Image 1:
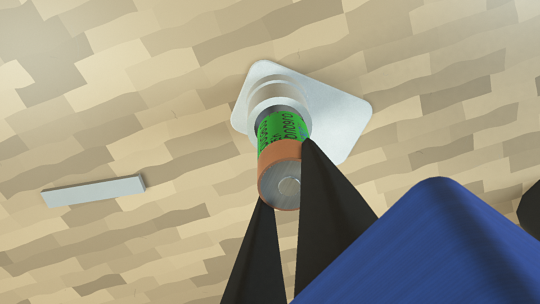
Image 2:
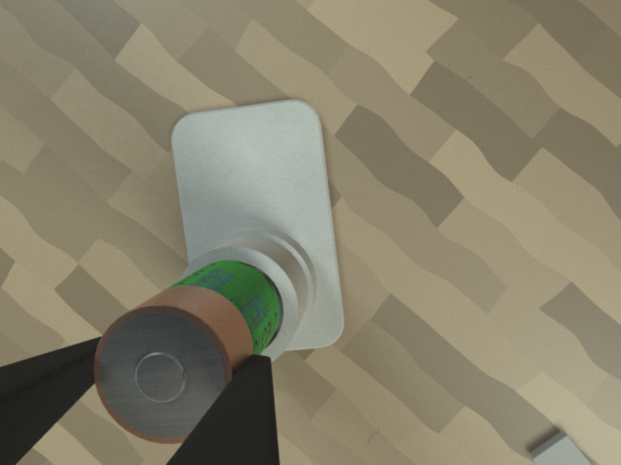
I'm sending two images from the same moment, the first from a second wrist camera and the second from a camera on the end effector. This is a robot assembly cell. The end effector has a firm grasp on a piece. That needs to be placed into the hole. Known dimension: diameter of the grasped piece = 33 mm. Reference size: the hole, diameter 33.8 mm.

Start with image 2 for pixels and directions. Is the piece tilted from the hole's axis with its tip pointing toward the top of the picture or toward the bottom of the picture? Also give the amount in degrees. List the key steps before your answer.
Tip at (230, 308)
50 mm back along its center line: (178, 359)
If it were straight, that would be at (179, 359)
The difference has a component of 0.1 px toward the top of the picture
At about 3.94 px/mm, that's 0.1 / 3.94 = 0.0 mm
Its tail end leans asin(0.0 / 50) = 0° that way
So: 0°
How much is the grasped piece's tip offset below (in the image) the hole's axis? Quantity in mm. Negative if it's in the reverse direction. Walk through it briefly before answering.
Tip at (230, 308), hole at (234, 310)
Gap along the axis ≈ 6.7 mm
Pushed straight in, it lands at (235, 303)
Its miss has a component of 6.1 px toward the top of the picture
Scale that way ≈ 2.85 px/mm
Offset = 6.1 / 2.85 = 2.1 mm
So: -2.1
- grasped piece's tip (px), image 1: (282, 134)
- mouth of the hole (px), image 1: (279, 128)
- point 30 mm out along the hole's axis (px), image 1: (281, 149)
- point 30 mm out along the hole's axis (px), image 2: (210, 336)
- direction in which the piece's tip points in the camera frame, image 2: [0.12, -0.12, 0.99]
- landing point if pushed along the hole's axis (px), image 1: (282, 129)
